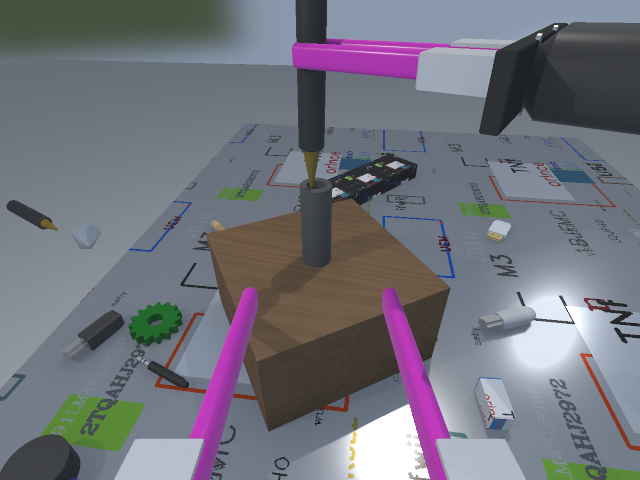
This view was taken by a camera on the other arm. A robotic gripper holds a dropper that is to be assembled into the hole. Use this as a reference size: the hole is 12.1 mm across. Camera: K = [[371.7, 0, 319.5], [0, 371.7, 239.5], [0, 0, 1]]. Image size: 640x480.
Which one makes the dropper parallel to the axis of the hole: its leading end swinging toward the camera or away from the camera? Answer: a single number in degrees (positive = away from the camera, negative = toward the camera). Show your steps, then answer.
If it were straight, the dropper would be seen about 62° from end-on
It's seen about 64° from end-on
Its upper end leans 64 - 62 = 2° away from the camera, so its leading end points toward the camera
=> +2

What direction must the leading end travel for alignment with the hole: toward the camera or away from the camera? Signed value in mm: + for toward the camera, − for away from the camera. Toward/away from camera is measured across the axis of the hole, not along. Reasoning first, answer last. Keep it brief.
Leading end at [311, 186], hole at [315, 184]
Gap along the axis ≈ 0.2 mm
Pushed straight in, it lands at [311, 187]
Its miss has a component of 2.3 px toward the camera
Scale that way ≈ 0.73 px/mm
Offset = 2.3 / 0.73 = 3.2 mm
=> -3.2

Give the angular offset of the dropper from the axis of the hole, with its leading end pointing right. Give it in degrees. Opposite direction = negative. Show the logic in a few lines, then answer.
Leading end at [311, 186]
50 mm back along its center line: [311, 105]
If it were straight, that would be at [310, 106]
The difference has a component of 1.4 px right
At about 1.8 px/mm, that's 1.4 / 1.8 = 0.8 mm
Its upper end leans asin(0.8 / 50) = 1° that way, so its leading end points left
=> -1

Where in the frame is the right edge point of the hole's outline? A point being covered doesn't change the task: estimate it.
[325, 184]

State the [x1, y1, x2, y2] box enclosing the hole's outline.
[306, 180, 325, 189]

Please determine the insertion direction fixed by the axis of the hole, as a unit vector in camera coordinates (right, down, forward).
[0.00, 0.81, 0.58]

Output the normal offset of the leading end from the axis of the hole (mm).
4.1 mm
